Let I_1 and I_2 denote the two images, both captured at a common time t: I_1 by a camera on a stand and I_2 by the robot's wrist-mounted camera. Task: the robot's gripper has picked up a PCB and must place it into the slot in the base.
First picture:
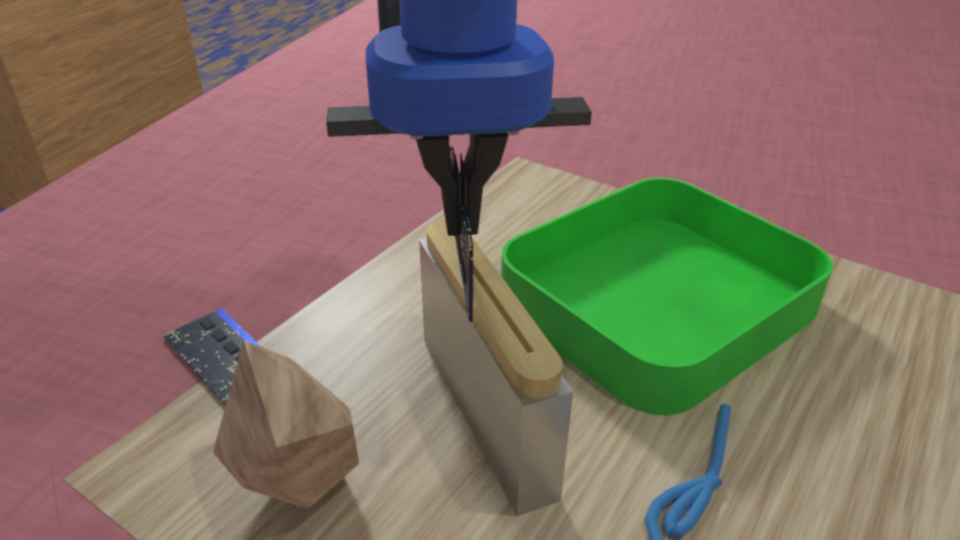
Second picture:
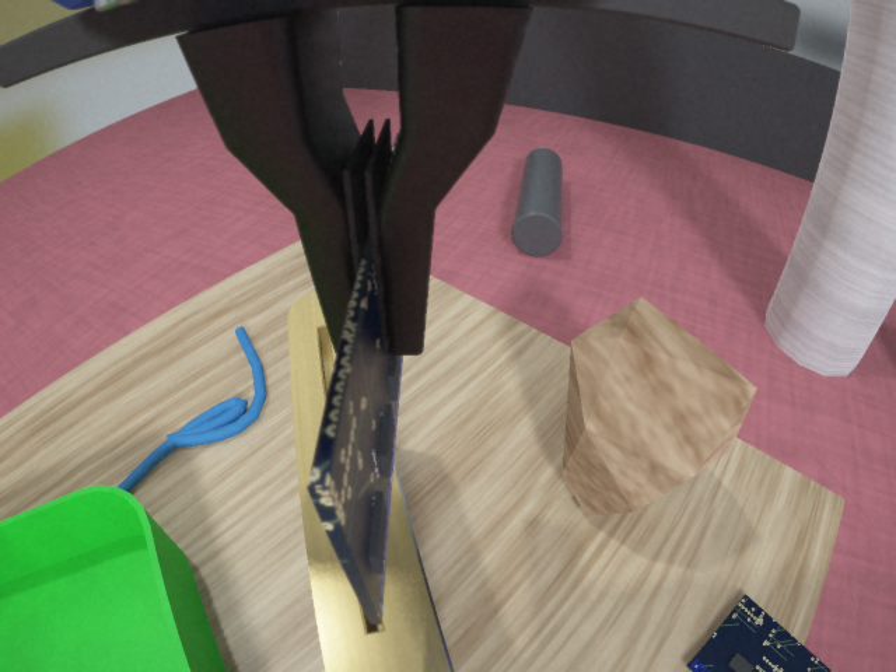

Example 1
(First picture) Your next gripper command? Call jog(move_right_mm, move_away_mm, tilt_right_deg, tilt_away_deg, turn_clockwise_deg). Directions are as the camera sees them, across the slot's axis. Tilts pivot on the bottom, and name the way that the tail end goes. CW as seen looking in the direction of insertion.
jog(13.4, -0.8, 0, 0, -15)

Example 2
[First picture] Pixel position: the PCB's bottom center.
[460, 263]

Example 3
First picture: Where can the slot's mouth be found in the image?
[491, 294]

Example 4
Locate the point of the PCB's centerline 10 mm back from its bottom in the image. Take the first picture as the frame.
[460, 243]

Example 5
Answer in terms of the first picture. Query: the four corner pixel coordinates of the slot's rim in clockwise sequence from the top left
[456, 248], [461, 247], [533, 349], [527, 351]

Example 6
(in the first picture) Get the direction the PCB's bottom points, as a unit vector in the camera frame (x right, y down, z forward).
[-0.01, 0.81, 0.58]

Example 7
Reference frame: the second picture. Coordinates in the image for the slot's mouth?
[338, 445]

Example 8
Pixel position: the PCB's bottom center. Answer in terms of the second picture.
[394, 404]

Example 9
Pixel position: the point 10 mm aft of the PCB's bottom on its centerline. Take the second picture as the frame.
[390, 363]

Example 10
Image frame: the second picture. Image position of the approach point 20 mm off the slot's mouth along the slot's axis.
[321, 378]

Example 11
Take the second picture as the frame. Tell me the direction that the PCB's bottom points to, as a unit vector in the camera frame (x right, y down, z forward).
[0.00, 0.75, 0.66]

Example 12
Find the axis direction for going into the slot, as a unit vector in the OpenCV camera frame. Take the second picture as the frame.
[0.00, 0.76, 0.66]

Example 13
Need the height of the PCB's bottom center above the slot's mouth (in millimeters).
16.2

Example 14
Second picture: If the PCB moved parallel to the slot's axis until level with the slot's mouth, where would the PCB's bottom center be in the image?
[400, 456]

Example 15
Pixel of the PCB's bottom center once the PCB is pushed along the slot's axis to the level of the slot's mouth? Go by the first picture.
[461, 293]

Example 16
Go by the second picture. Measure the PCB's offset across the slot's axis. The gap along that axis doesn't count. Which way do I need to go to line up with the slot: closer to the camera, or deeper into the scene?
Deeper into the scene.

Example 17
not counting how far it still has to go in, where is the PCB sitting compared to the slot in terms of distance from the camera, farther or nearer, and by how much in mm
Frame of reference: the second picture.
nearer, 5.7 mm
